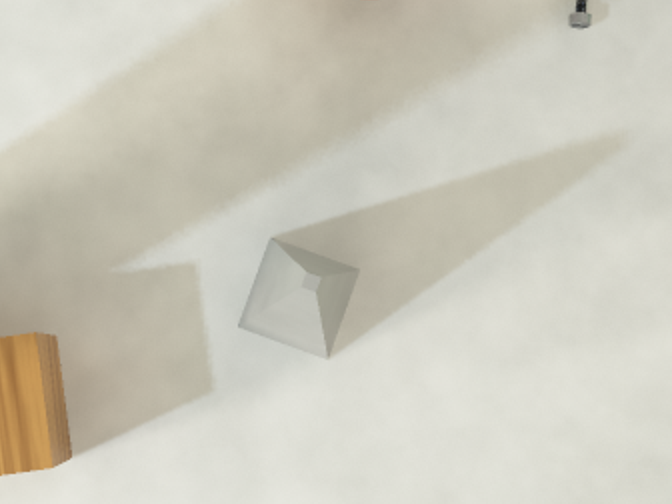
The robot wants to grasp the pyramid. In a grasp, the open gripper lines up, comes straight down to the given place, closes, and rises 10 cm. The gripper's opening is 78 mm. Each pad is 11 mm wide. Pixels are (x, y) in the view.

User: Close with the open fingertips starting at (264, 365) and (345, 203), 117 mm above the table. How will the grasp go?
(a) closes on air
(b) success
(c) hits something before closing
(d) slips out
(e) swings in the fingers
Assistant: b
